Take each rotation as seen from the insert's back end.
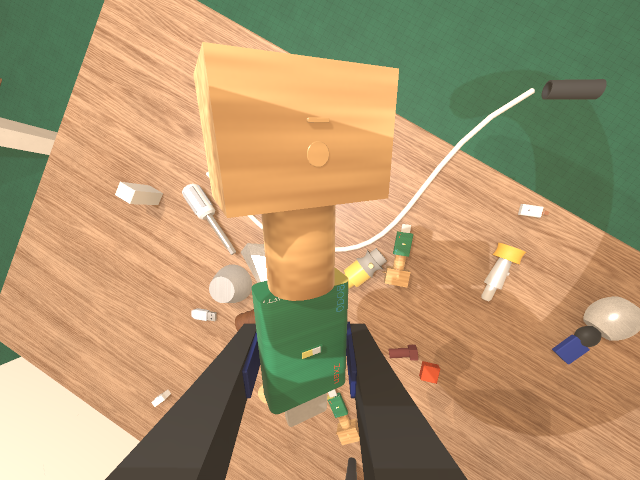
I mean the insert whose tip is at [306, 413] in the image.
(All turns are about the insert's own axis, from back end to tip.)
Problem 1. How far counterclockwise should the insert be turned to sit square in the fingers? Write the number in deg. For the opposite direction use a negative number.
-27.3

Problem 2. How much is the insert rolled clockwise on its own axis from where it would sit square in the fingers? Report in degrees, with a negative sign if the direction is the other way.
-27.3
